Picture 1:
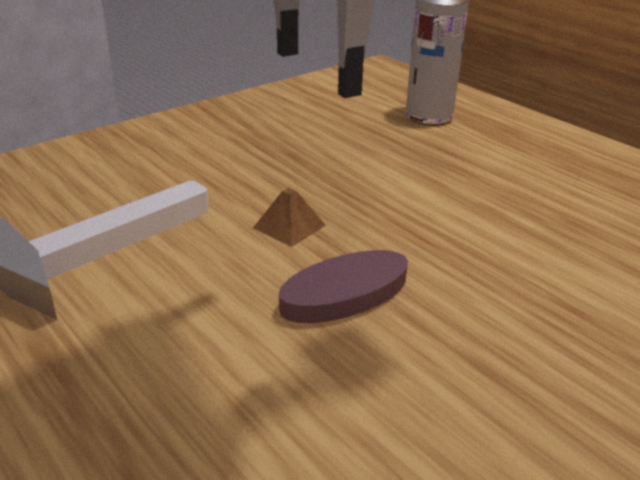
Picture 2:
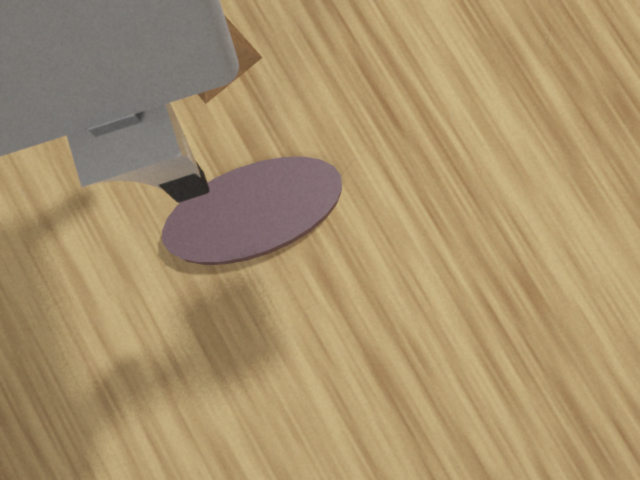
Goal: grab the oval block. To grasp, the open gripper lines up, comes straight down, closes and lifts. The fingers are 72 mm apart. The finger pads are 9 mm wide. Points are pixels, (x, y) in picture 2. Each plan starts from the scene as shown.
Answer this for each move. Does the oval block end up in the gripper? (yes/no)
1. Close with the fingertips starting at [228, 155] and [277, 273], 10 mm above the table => yes
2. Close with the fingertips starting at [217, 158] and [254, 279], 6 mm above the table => yes
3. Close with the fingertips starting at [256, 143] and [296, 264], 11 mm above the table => yes
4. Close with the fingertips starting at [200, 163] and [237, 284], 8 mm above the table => yes
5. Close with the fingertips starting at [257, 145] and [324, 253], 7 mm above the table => yes
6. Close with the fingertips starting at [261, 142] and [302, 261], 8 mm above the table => yes
